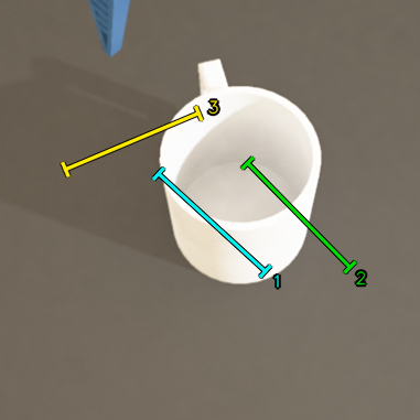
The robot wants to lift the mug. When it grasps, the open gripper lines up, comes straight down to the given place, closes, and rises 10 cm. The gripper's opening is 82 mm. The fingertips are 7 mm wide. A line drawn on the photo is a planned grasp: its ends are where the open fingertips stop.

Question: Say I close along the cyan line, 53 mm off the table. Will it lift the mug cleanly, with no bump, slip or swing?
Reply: No.
